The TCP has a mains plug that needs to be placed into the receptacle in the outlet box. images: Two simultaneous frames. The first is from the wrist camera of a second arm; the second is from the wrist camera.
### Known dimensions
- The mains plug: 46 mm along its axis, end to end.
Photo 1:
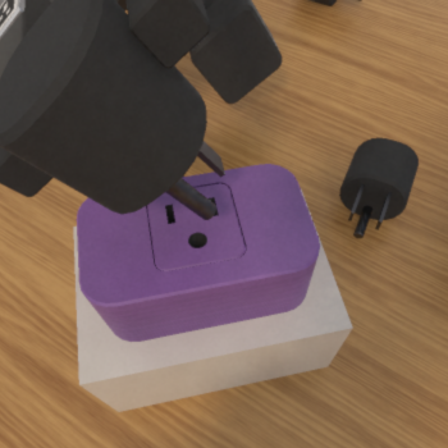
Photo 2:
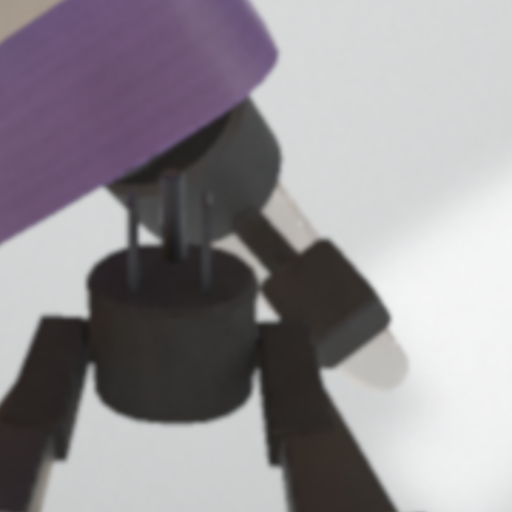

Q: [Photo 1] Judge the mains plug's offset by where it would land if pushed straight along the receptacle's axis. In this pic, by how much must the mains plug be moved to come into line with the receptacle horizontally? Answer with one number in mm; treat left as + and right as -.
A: +4.4 mm

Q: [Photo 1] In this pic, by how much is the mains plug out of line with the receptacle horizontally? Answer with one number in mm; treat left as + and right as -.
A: -4.4 mm

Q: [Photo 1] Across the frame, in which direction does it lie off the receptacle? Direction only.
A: right

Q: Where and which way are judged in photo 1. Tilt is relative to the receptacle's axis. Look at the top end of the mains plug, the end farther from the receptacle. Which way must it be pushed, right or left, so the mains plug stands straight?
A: Right

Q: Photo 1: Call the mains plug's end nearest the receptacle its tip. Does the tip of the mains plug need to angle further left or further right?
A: Further left

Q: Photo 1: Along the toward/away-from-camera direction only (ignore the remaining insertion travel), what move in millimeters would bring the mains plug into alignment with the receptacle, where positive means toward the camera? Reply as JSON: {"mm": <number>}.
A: {"mm": -1.3}
